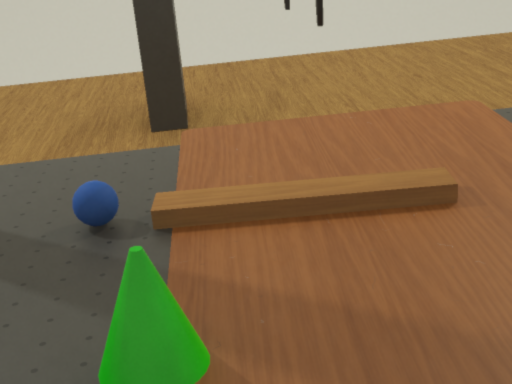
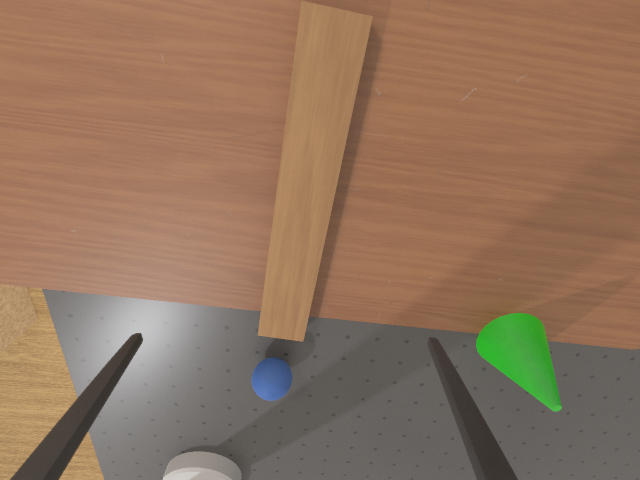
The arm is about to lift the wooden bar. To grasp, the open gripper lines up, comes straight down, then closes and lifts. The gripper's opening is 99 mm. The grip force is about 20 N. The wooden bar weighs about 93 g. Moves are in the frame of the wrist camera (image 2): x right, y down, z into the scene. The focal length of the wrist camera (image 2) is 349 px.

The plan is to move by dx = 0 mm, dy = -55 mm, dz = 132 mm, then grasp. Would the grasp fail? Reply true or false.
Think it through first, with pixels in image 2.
Open fingertips: (235, 210) and (371, 212)
Their height above the table: 9 mm
Way in: clear.
The fingers overlap it by 7 mm from their tips.
Width at the pads: 40 mm
Once gripped, the pads press on it about 10° from head-on.
Weight: about 93 g
Center of mass: (303, 206), 4 mm horizontally from the middle of where it's gripped
The pads can hold that.
Answer: false
